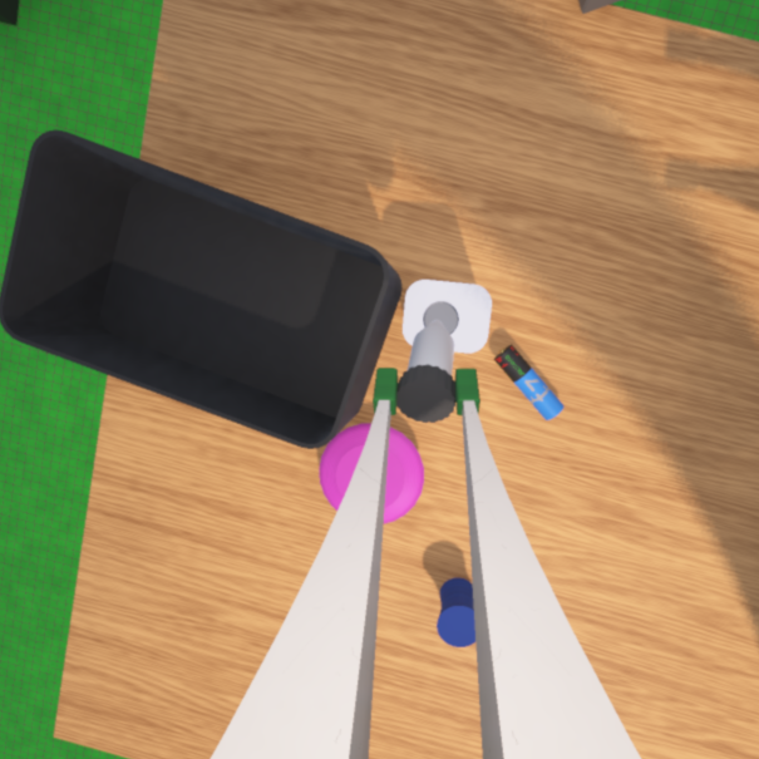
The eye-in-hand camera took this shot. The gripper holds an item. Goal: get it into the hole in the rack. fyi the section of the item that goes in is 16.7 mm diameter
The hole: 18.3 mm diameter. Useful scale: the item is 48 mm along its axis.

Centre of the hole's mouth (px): [440, 319]
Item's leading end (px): [436, 323]
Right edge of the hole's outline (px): [458, 319]
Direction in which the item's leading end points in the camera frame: [0.11, -0.67, 0.73]
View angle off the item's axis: 35°
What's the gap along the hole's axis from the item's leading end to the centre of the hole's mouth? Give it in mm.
Hard to tell when looking along the axis: roughly 30 to 52 mm. A look from the side would settle it.
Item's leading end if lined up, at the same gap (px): [440, 318]
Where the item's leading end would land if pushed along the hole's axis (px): [438, 323]
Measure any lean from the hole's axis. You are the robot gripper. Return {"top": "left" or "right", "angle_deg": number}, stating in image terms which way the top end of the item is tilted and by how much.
{"top": "left", "angle_deg": 4}
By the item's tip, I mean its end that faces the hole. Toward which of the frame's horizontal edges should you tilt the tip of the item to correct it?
Toward the bottom edge
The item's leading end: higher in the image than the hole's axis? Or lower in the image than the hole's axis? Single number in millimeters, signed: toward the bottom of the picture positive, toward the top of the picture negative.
2.3
